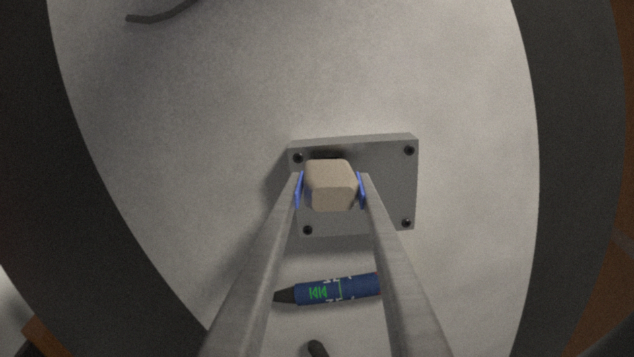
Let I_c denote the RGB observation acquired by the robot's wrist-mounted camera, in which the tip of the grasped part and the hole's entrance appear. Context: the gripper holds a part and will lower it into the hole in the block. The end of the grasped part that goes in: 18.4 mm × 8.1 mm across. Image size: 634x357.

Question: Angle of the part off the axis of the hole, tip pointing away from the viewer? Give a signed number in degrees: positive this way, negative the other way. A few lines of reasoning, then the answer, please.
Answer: If it were straight, the part would be seen about 19° from end-on
It's seen about 19° from end-on
Its rear end leans 19 - 19 = 0°
Answer: 0

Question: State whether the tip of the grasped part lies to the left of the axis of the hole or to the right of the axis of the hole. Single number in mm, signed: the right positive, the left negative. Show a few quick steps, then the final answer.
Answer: Tip at (324, 166), hole at (326, 165)
Gap along the axis ≈ 2.0 mm
Pushed straight in, it lands at (324, 165)
Its miss has a component of 1.7 px to the left
Scale that way ≈ 1.9 px/mm
Offset = 1.7 / 1.9 = 0.9 mm
Answer: -0.9

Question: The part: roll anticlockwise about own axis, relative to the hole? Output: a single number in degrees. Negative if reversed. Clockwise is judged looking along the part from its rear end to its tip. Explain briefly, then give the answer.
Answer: Across its tip, its midline runs from (306, 166) to (342, 165)
Matched to the hole, that would run from (307, 168) to (342, 164)
So it's rolled about 5° clockwise
Answer: -5

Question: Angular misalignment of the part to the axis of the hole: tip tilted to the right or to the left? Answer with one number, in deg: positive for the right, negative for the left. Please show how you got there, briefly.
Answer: Tip at (324, 166)
30 mm back along its center line: (330, 189)
If it were straight, that would be at (323, 189)
The difference has a component of 7.4 px to the right
At about 2.41 px/mm, that's 7.4 / 2.41 = 3.1 mm
Its rear end leans asin(3.1 / 30) = 6° that way, so its tip points to the left
Answer: -6
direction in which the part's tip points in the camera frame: [-0.05, -0.37, 0.93]
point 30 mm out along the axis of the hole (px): (325, 188)
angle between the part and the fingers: 6°
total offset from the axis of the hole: 0.9 mm
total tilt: 6°
